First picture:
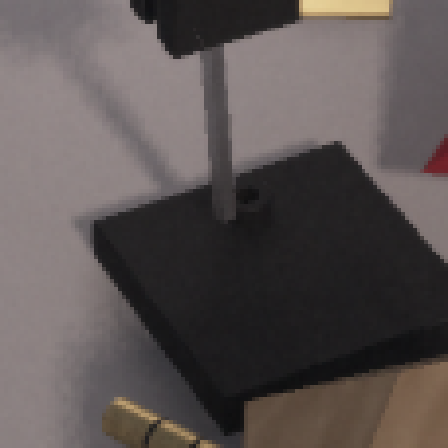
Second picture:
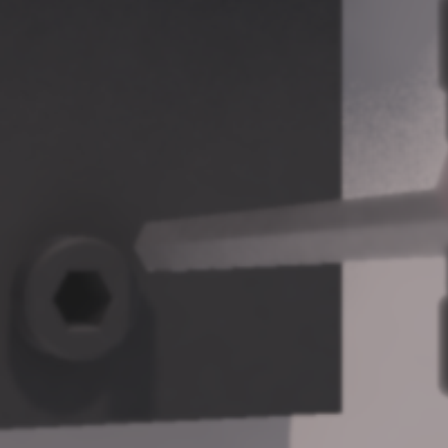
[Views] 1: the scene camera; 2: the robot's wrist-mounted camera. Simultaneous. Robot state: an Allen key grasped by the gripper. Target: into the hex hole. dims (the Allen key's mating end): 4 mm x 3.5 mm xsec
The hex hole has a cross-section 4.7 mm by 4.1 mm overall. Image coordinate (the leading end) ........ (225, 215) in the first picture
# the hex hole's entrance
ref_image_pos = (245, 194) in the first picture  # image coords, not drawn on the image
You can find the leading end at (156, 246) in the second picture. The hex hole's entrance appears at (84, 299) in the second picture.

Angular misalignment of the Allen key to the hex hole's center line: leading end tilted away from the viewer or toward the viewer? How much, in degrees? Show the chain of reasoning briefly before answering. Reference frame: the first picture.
Leading end at (225, 215)
30 mm back along its center line: (214, 77)
If it were straight, that would be at (217, 65)
The difference has a component of 10.4 px toward the viewer
At about 3.61 px/mm, that's 10.4 / 3.61 = 2.9 mm
Its rear end leans asin(2.9 / 30) = 6° that way, so its leading end points away from the viewer
=> away, 6°
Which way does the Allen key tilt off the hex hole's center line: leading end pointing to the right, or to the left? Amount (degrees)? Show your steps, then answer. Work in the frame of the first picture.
Leading end at (225, 215)
30 mm back along its center line: (214, 77)
If it were straight, that would be at (217, 65)
The difference has a component of 3.8 px to the left
At about 6.31 px/mm, that's 3.8 / 6.31 = 0.6 mm
Its rear end leans asin(0.6 / 30) = 1° that way, so its leading end points to the right
=> right, 1°
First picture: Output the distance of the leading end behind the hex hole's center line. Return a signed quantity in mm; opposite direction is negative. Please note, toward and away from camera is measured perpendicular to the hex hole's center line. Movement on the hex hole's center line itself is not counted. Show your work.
The first picture: leading end at (225, 215), hex hole at (245, 194)
The second picture: leading end at (156, 246), hex hole at (84, 299)
Let g be the gap along the axis, d the offset away from the first picture's camera, and s the offset to the right in the first picture
s ≈ -3.6 mm
In the first picture it looks -3.2 mm out along the axis: 0.79 g + 0.61 d = -3.2
In the second picture it looks -4.7 mm across the axis (down is positive): 0.97 d - 0.23 s = -4.7
Solving: g = 0.3 mm, d = -5.7 mm
=> -5.7
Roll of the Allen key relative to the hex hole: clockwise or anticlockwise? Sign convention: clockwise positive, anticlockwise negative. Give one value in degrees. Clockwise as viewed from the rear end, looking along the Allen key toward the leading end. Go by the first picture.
0
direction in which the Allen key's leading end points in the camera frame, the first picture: [0.00, 0.80, 0.60]
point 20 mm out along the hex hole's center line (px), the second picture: (227, 325)
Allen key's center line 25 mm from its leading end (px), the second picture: (387, 227)
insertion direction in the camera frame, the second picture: [-0.26, 0.00, 0.97]
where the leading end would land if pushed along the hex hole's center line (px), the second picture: (154, 246)
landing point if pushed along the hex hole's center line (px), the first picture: (225, 216)
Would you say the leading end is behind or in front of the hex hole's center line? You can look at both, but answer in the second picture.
behind
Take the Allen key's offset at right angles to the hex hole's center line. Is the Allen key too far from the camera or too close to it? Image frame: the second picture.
Too far from the camera, by 5.0 mm.
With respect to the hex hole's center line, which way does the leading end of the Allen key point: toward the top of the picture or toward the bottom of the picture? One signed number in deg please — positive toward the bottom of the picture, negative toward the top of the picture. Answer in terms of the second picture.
5
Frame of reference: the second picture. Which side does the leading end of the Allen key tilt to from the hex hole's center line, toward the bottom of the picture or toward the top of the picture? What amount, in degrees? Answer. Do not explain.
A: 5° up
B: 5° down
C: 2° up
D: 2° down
B
